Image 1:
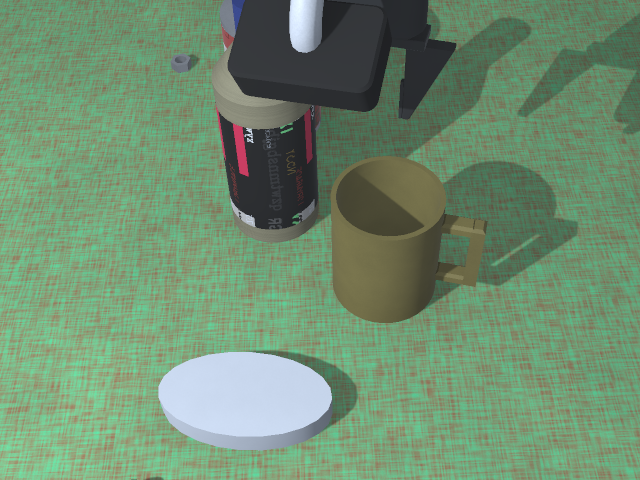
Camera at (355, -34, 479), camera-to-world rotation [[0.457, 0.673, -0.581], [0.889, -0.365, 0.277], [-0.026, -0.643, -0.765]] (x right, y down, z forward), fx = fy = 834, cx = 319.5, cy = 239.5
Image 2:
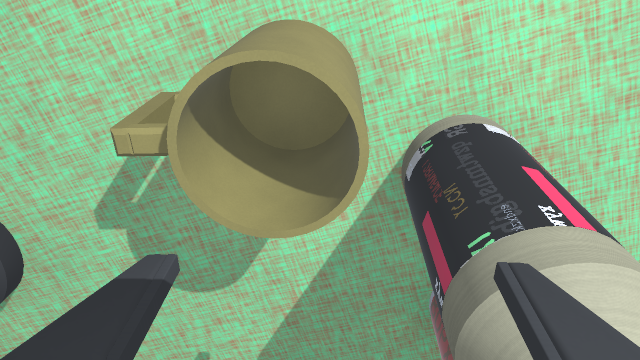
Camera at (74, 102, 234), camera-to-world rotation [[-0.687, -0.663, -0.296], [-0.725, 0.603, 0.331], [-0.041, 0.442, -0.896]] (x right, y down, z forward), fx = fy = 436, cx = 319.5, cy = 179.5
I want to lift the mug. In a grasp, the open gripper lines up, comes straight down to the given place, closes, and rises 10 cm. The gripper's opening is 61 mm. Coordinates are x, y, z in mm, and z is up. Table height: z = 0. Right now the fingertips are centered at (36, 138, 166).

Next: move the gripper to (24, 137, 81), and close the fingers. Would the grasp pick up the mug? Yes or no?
Yes

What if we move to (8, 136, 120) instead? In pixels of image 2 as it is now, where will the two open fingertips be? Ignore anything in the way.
(302, 224) and (502, 228)

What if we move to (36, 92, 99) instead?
(348, 41) and (557, 43)

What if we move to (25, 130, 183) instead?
(226, 341) and (613, 353)

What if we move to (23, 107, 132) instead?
(338, 146) and (586, 149)

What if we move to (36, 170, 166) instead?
(87, 341) and (364, 350)

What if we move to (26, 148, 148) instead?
(207, 266) and (456, 272)
